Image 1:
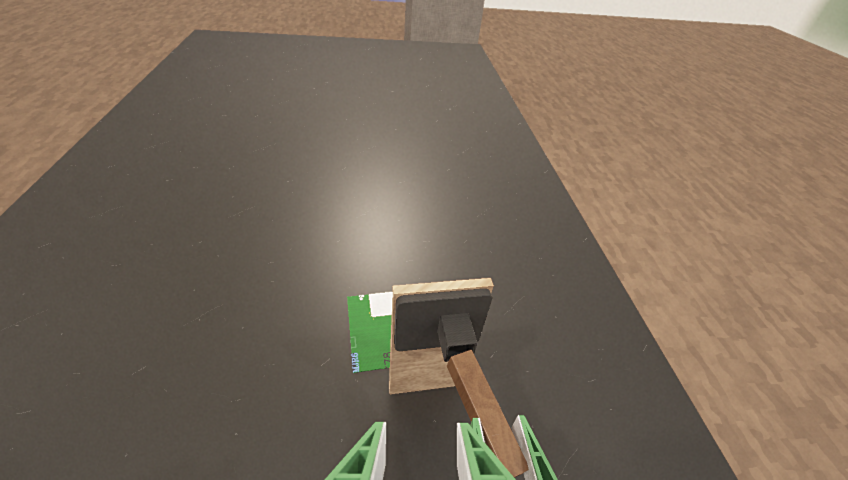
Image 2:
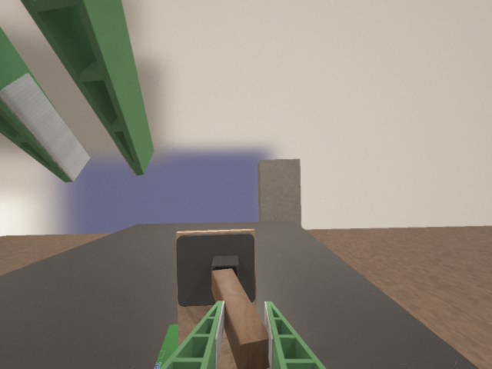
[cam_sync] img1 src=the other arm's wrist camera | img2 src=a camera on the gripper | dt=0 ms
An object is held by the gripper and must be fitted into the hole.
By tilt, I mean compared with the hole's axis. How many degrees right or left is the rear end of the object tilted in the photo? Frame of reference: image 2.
14° right.
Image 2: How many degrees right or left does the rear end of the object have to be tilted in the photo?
14° left.
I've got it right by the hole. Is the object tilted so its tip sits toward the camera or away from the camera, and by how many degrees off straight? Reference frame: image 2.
Tip toward the camera, 7°
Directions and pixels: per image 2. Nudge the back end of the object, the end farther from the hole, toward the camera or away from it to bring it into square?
Toward the camera
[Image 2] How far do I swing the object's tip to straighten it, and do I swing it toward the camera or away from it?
7°, away from the camera
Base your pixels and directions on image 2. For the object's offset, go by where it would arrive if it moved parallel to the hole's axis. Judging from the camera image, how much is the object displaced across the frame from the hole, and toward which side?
2.3 mm toward the left
